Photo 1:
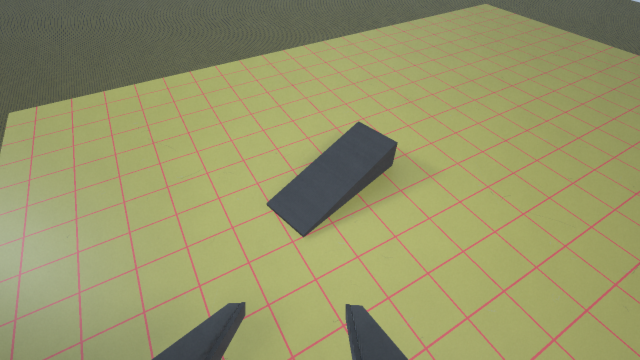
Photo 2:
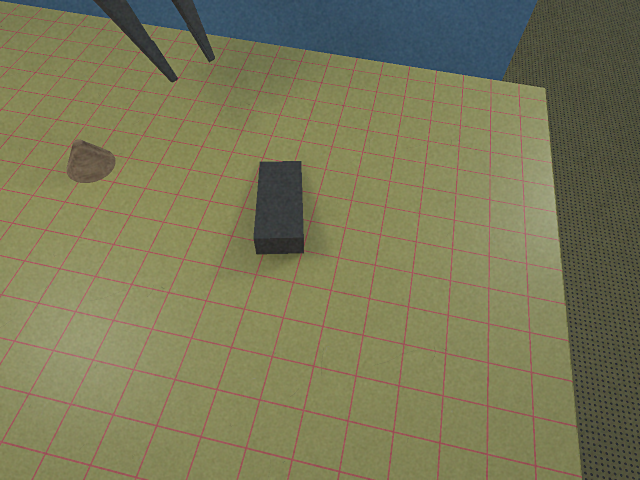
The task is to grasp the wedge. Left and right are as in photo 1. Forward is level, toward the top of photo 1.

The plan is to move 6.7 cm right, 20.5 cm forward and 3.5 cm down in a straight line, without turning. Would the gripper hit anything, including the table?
No.
